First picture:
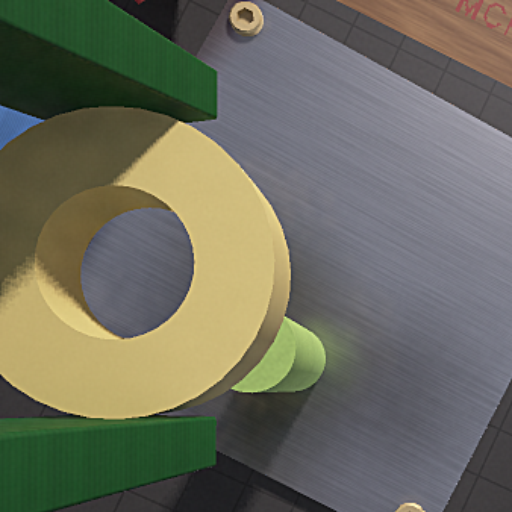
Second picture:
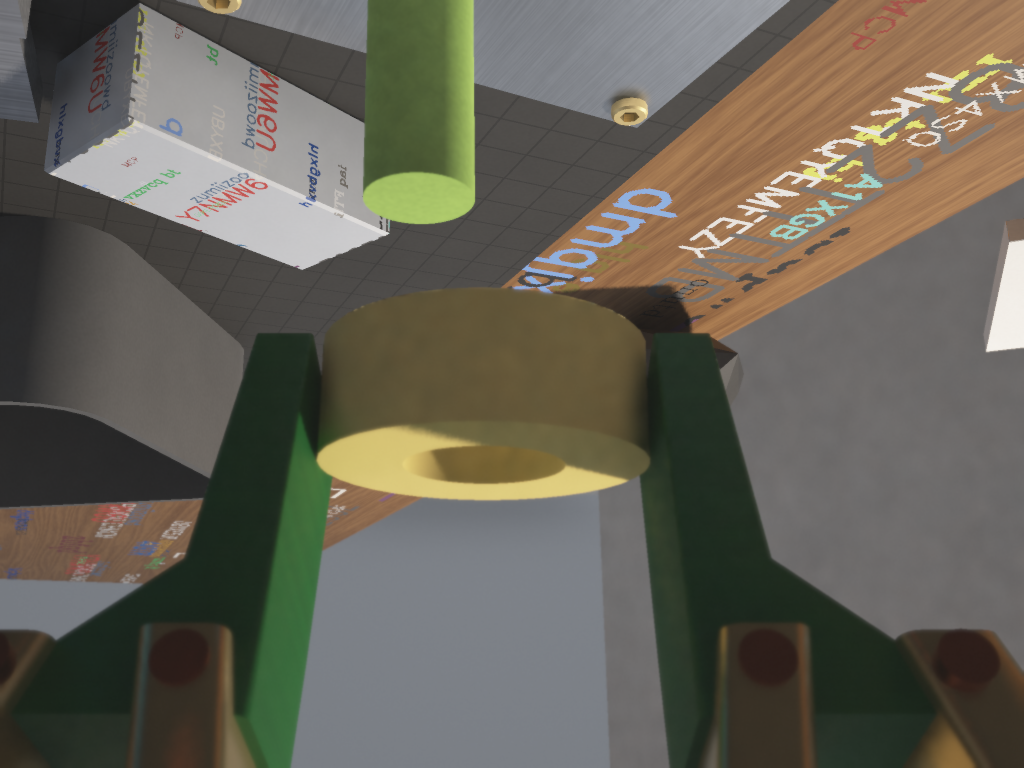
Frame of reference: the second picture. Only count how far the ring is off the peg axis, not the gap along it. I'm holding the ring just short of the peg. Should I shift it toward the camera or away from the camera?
I should shift it away from the camera.
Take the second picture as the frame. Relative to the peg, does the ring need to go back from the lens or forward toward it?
Back from the lens, 8.7 mm.
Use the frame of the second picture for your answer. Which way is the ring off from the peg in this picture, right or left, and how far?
Right, 7.5 mm
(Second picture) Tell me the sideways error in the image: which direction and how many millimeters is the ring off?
Right, 7.5 mm
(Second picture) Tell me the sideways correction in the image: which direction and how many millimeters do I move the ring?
Left, 7.5 mm
